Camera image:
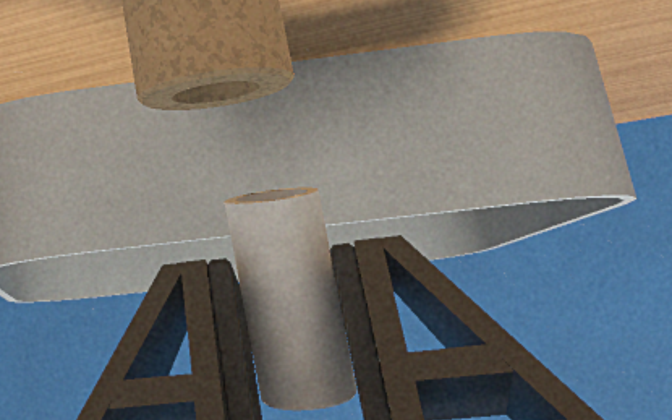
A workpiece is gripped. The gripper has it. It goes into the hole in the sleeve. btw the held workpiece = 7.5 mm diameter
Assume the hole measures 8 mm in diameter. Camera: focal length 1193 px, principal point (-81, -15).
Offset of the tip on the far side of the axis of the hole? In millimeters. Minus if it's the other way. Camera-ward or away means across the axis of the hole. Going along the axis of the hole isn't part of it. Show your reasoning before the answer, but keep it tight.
Tip at (270, 195), hole at (215, 92)
Gap along the axis ≈ 10.8 mm
Pushed straight in, it lands at (246, 68)
Its miss has a component of 19.4 px towards the camera
Scale that way ≈ 2.46 px/mm
Offset = 19.4 / 2.46 = 7.9 mm
So: -7.9
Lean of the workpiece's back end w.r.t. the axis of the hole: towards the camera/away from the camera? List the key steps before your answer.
If it were straight, the workpiece would be seen about 83° from end-on
It's seen about 97° from end-on
Its back end leans 97 - 83 = 14° away from the camera, so its tip points towards the camera
So: away
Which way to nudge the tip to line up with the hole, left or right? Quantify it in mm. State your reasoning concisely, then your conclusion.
Tip at (270, 195), hole at (215, 92)
Gap along the axis ≈ 10.8 mm
Pushed straight in, it lands at (246, 68)
Its miss has a component of 35.2 px right
Scale that way ≈ 11.65 px/mm
Offset = 35.2 / 11.65 = 3.0 mm
So: 3.0 mm left
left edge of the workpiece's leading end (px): (224, 201)
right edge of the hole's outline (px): (259, 85)
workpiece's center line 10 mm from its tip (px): (294, 318)
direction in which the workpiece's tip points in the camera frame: [-0.16, -0.98, 0.10]
